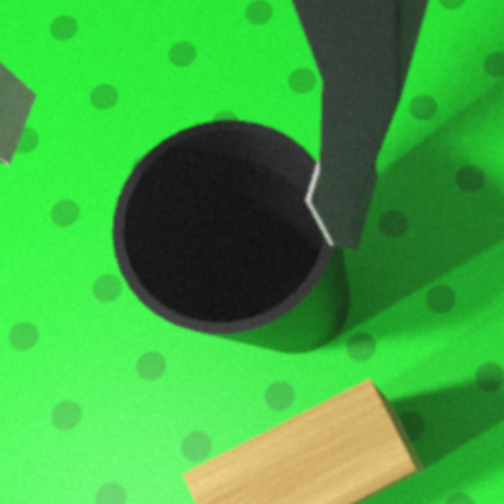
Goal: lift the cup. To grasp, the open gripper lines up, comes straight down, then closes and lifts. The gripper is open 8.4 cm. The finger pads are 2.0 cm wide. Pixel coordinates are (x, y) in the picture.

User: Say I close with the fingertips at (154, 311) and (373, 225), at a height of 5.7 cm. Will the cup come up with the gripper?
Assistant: Yes.
